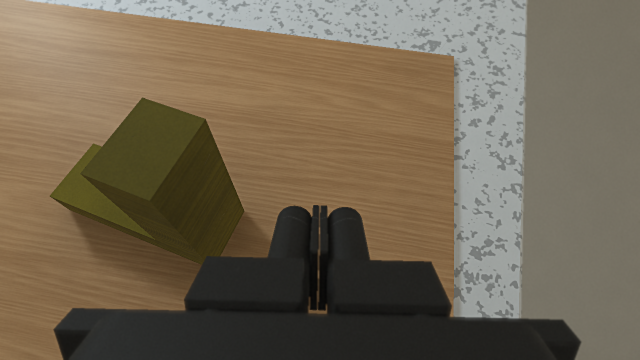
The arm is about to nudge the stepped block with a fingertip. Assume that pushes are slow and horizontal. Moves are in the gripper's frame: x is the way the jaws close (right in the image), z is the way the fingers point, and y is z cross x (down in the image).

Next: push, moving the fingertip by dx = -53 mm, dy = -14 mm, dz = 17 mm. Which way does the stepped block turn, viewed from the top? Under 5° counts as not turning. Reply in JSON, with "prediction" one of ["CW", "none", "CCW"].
{"prediction": "none"}

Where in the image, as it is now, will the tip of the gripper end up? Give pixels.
[162, 166]
